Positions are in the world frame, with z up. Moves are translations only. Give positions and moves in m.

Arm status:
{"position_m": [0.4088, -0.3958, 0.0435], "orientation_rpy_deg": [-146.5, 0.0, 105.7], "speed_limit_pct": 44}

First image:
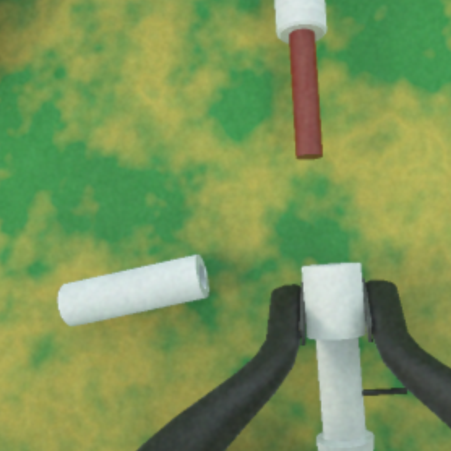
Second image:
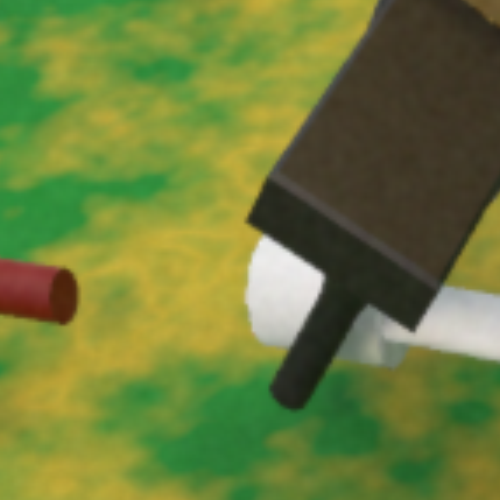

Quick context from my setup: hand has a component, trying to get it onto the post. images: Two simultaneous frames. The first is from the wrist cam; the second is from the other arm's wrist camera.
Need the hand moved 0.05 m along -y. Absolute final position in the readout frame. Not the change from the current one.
[0.4088, -0.4458, 0.0435]
